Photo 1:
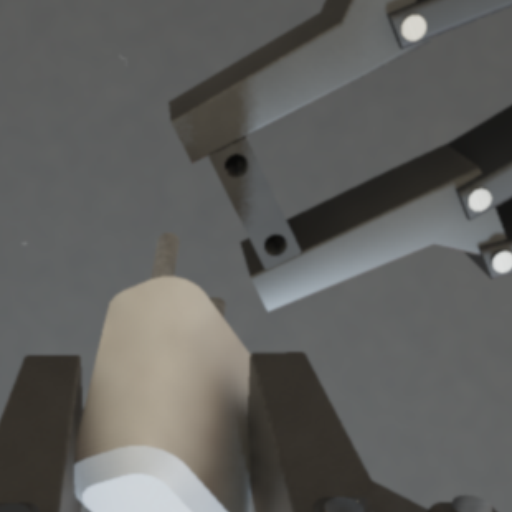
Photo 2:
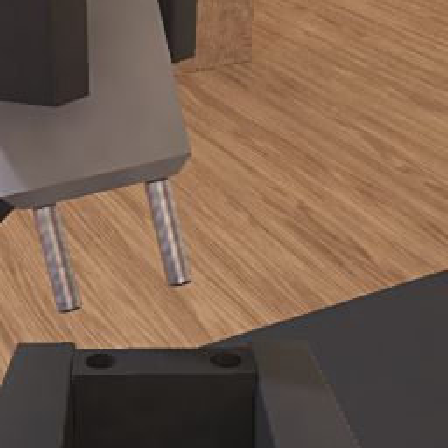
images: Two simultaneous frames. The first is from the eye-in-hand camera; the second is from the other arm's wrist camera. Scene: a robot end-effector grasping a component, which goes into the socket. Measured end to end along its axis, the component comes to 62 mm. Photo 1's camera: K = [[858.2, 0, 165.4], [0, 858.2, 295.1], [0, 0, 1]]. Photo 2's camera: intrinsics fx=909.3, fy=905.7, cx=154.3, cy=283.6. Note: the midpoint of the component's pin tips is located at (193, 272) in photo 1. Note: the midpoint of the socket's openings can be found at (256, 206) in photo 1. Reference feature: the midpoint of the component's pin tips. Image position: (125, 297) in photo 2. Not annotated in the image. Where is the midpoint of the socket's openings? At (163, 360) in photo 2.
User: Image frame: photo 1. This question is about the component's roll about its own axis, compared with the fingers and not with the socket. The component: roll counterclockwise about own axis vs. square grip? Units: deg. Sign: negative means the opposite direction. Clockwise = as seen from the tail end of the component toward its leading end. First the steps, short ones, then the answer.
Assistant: Across its leading end, its midline runs from (184, 275) to (201, 268)
Square in the fingers, that would run from (183, 271) to (203, 273)
So it's rolled about 32° counterclockwise
So: 32
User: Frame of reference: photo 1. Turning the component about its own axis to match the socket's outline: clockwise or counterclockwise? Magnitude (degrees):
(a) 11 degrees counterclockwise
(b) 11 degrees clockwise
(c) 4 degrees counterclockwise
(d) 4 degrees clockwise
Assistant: d
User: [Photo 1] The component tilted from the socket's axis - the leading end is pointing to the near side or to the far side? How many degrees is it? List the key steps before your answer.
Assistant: Leading end at (193, 272)
50 mm back along its center line: (166, 466)
If it were straight, that would be at (212, 388)
The difference has a component of 73.2 px to the far side
At about 5.5 px/mm, that's 73.2 / 5.5 = 13.3 mm
Its tail end leans asin(13.3 / 50) = 15° that way, so its leading end points to the near side
So: near side, 15 degrees
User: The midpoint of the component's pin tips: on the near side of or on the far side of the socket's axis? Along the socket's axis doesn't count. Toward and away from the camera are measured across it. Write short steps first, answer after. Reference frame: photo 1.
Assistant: Photo 1: leading end at (193, 272), socket at (256, 206)
Photo 2: leading end at (125, 297), socket at (163, 360)
Let g be the gap along the axis, d the offset away from photo 1's camera, and s the offset to the right in photo 1
s ≈ -16.3 mm
In photo 1 it looks 7.0 mm out along the axis: 0.31 g + 0.94 d + 0.14 s = 7.0
In photo 2 it looks 10.6 mm out along the axis: 0.88 g + 0.07 d - 0.47 s = 10.6
Solving: g = 2.6 mm, d = 9.0 mm
So: far side
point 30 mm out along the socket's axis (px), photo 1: (278, 255)
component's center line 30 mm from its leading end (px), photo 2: (83, 121)
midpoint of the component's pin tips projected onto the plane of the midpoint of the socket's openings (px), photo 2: (125, 311)
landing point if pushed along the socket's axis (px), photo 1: (192, 267)
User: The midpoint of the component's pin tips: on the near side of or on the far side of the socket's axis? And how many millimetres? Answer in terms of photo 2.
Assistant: far side, 17.6 mm
